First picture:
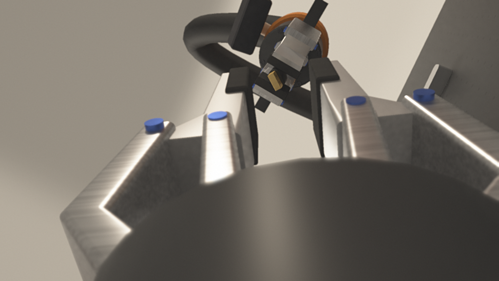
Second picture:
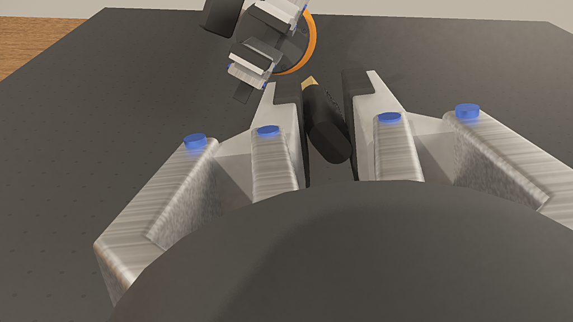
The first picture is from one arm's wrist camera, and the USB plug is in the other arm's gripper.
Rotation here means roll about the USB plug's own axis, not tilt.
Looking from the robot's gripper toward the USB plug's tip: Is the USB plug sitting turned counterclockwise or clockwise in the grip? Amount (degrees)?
Counterclockwise, 32°
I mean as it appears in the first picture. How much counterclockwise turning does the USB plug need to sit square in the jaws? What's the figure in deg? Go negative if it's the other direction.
32
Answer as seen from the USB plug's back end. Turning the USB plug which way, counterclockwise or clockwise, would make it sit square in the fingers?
Clockwise
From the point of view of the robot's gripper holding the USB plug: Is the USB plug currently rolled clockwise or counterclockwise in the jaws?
Counterclockwise
